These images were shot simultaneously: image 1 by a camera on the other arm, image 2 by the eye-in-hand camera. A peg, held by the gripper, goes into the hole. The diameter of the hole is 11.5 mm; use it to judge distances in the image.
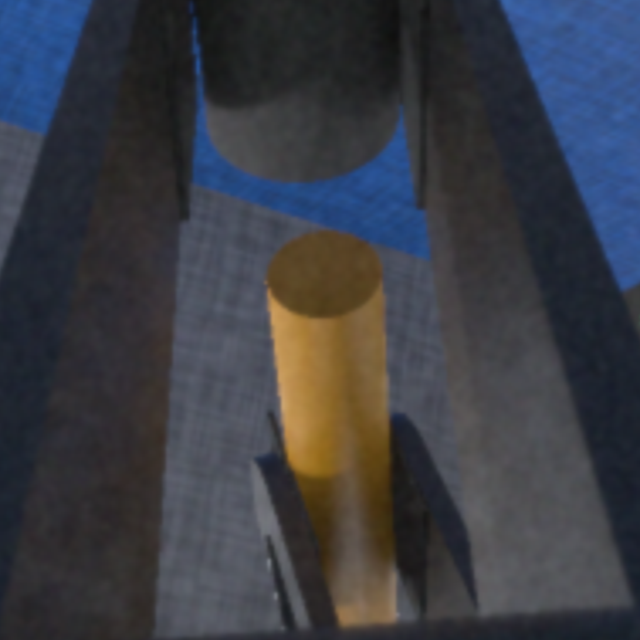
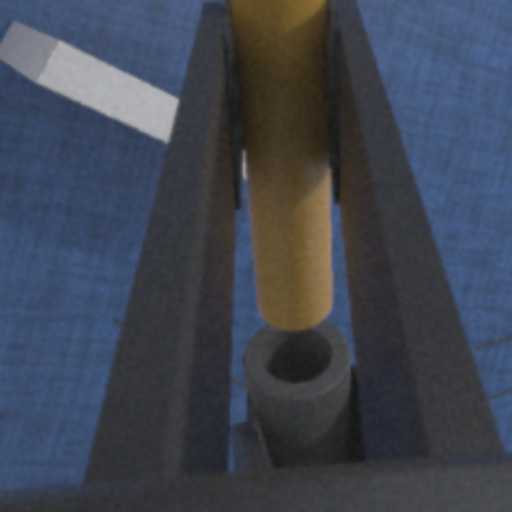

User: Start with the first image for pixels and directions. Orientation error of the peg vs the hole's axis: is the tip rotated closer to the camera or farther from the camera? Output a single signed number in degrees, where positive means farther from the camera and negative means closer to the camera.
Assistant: +1.4

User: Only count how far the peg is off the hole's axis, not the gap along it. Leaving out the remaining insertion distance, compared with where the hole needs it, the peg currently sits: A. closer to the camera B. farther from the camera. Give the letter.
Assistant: A

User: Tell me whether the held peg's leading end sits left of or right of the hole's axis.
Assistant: Right

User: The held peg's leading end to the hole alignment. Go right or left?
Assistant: Left

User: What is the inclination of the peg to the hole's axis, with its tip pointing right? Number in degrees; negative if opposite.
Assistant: -1.2

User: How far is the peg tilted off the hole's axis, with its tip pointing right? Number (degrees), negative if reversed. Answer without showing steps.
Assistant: -1.2
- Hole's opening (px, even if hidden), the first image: (303, 117)
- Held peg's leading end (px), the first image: (324, 273)
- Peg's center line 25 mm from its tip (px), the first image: (337, 434)
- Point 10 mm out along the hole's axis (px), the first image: (308, 195)
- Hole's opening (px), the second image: (297, 354)
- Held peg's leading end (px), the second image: (295, 301)
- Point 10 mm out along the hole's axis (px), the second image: (295, 309)
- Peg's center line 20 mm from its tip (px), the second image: (289, 197)
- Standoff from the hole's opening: 16.3 mm
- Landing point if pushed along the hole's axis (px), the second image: (297, 375)
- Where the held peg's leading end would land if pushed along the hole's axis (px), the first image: (318, 148)
